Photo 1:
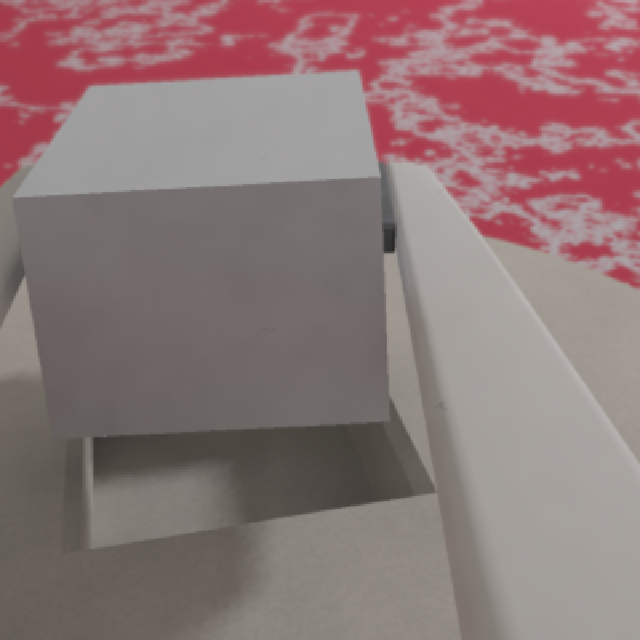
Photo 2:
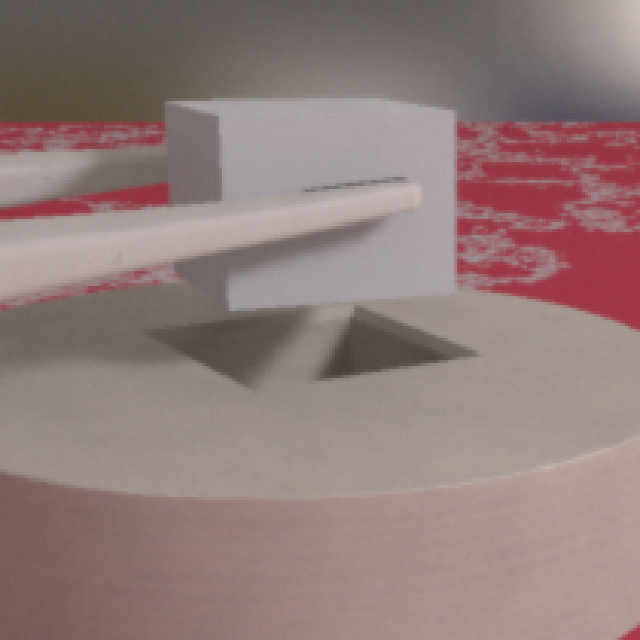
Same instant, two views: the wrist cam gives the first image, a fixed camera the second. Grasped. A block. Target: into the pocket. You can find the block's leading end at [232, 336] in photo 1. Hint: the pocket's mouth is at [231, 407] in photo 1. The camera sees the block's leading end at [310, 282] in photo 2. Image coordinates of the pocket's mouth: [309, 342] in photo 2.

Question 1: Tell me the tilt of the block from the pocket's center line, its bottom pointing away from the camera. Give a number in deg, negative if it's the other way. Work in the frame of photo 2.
-2
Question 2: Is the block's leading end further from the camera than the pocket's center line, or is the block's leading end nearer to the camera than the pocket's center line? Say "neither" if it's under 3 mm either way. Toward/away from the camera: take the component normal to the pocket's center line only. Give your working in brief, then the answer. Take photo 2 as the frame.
Photo 2: bottom at [310, 282], pocket at [309, 342]
Photo 1: bottom at [232, 336], pocket at [231, 407]
Let g be the gap along the axis, d the offset away from photo 2's camera, and s the offset to the right in photo 2
s ≈ 0.2 mm
In photo 2 it looks 10.9 mm out along the axis: 0.97 g + 0.25 d = 10.9
In photo 1 it looks 0.6 mm across the axis (right is positive): -0.92 d + 0.39 s = 0.6
Solving: g = 11.4 mm, d = -0.6 mm
Answer: neither
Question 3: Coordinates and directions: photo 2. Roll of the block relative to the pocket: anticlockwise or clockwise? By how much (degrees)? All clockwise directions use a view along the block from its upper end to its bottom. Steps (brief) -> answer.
Across its bottom, its midline runs from [198, 290] to [414, 274]
Matched to the pocket, that would run from [206, 294] to [405, 271]
So it's rolled about 12° clockwise
Answer: 12° clockwise
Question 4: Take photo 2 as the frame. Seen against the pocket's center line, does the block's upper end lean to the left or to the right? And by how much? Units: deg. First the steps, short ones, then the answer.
Bottom at [310, 282]
30 mm back along its center line: [305, 113]
If it were straight, that would be at [308, 113]
The difference has a component of 3.6 px to the left
At about 5.82 px/mm, that's 3.6 / 5.82 = 0.6 mm
Its upper end leans asin(0.6 / 30) = 1° that way, so its bottom points to the right
Answer: 1° left
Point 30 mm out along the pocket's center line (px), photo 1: [221, 214]
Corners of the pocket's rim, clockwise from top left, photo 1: [83, 347], [338, 315], [416, 484], [79, 538]
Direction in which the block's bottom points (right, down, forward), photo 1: [0.06, 0.95, 0.30]
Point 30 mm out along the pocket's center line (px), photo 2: [307, 178]
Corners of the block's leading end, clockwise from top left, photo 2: [173, 272], [378, 258], [456, 293], [228, 310]
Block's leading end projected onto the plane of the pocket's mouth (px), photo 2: [311, 343]
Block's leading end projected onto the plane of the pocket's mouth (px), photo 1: [235, 407]
